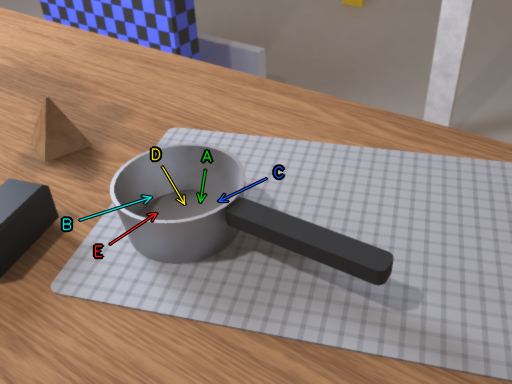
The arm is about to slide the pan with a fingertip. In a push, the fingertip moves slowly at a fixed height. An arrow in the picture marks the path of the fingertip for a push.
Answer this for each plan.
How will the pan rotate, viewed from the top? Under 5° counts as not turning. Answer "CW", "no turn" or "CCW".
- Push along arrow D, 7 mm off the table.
no turn
